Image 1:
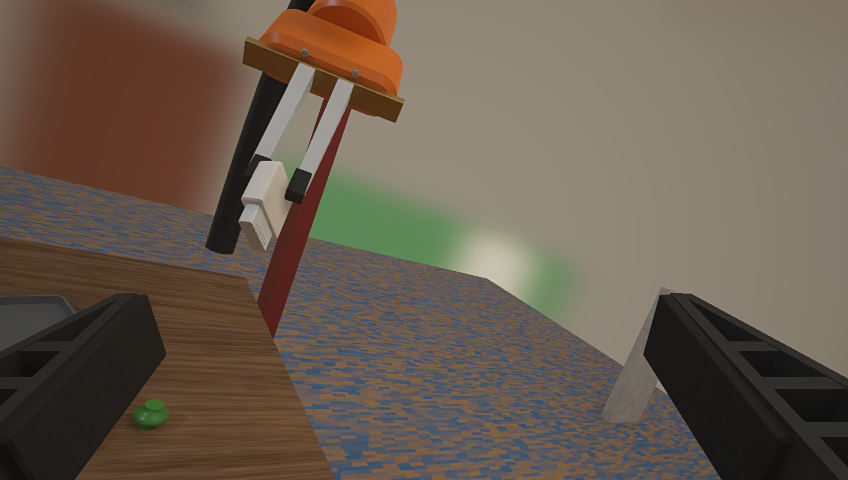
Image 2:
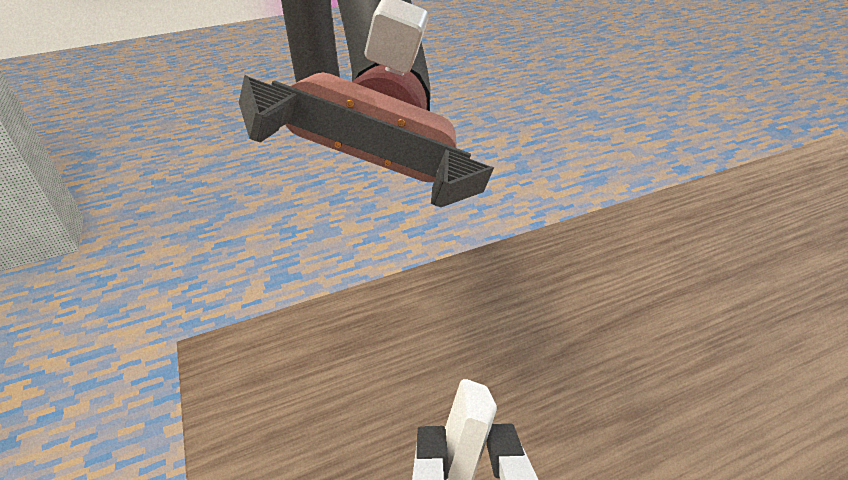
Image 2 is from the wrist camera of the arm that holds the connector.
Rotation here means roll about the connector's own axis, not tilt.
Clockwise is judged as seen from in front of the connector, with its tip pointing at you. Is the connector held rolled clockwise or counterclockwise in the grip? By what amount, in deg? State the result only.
counterclockwise, 20.7°
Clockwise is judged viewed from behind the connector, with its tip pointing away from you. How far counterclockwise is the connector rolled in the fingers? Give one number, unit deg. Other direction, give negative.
-20.7
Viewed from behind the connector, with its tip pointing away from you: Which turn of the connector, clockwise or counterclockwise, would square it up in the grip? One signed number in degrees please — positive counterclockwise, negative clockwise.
20.7
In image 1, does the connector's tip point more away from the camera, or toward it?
toward
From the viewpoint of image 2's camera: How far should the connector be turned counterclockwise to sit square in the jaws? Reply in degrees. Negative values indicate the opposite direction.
20.7
